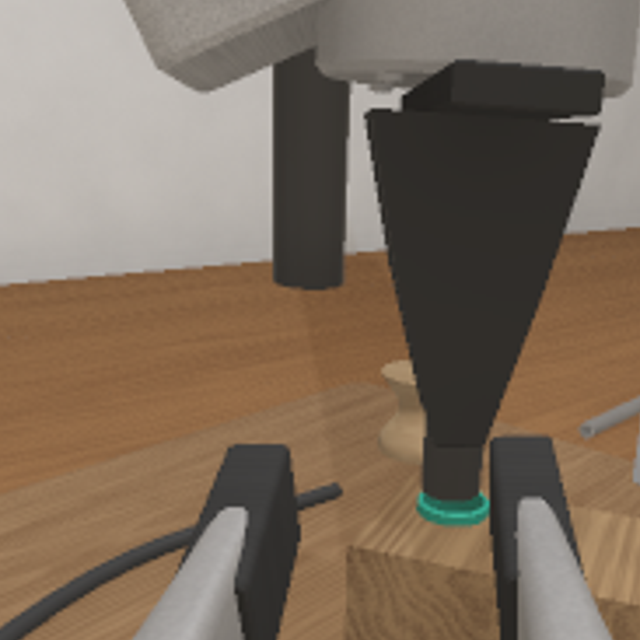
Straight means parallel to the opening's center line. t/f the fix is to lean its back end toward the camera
false
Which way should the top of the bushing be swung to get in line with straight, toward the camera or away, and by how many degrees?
Away from the camera, 6°
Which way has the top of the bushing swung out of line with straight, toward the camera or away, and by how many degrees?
Toward the camera, 6°
